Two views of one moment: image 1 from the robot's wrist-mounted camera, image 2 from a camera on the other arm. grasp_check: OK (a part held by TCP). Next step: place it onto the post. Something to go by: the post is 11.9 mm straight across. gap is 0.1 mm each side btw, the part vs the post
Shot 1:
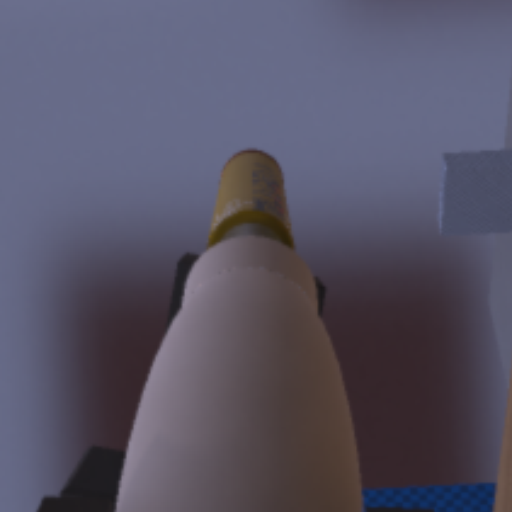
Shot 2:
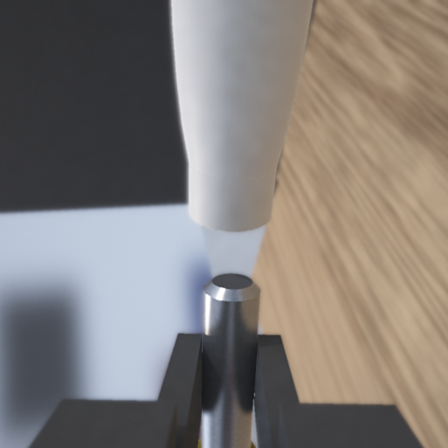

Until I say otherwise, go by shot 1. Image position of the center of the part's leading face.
(250,296)
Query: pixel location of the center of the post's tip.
(249,315)
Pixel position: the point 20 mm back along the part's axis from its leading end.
(247,367)
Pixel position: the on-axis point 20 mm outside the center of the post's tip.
(249,353)
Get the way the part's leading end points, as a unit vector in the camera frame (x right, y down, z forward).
[0.02, -0.42, 0.91]
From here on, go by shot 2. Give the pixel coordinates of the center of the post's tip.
(232,280)
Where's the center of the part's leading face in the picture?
(230,213)
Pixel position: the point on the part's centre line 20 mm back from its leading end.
(235,113)
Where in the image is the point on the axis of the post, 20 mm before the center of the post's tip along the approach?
(236,183)
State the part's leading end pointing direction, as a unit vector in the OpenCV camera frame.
[-0.04, 0.85, 0.53]
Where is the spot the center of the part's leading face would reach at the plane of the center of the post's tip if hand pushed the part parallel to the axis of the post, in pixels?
(228,270)
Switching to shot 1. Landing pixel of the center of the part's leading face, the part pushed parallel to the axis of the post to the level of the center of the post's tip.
(251,276)
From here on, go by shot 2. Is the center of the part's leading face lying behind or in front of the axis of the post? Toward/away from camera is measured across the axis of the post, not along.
Behind
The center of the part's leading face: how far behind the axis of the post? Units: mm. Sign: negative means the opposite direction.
5.5
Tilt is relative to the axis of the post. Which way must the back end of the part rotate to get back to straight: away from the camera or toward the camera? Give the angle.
Away from the camera, 11°
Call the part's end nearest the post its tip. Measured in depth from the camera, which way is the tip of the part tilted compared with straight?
Away from the camera
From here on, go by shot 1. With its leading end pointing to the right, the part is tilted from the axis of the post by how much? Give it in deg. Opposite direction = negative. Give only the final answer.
1
